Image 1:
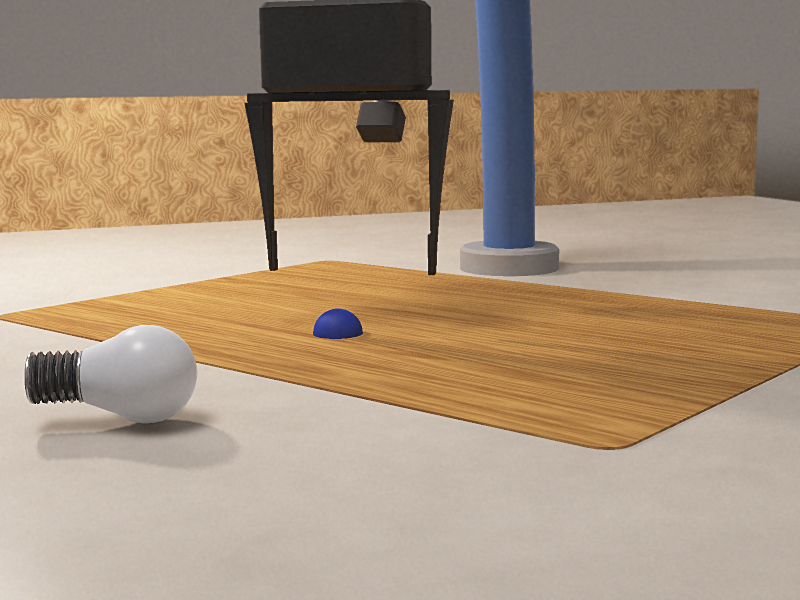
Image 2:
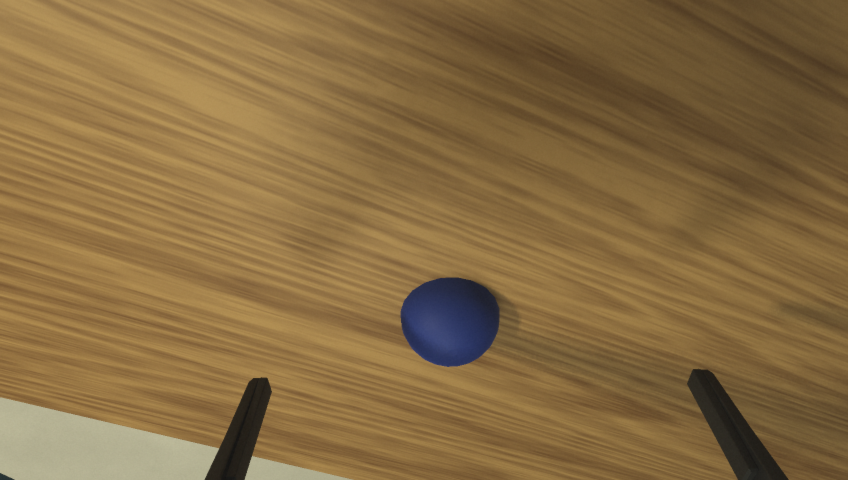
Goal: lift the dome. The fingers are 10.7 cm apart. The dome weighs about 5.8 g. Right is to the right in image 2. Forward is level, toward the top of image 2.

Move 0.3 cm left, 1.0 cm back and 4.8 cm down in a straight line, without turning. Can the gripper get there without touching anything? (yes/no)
no
